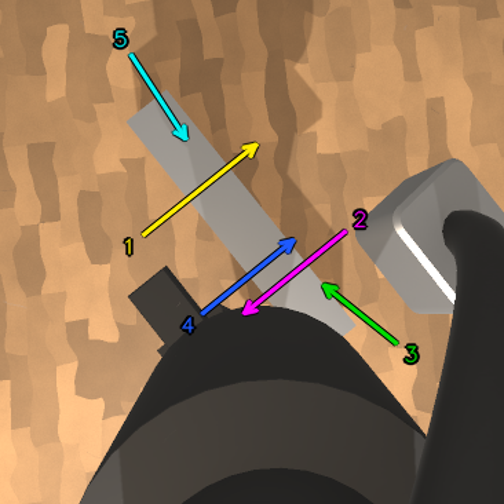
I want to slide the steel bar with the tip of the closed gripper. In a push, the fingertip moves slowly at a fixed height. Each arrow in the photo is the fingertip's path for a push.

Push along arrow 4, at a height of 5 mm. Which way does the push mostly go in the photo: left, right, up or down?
right

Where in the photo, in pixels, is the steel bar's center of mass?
(240, 222)

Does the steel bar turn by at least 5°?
Yes
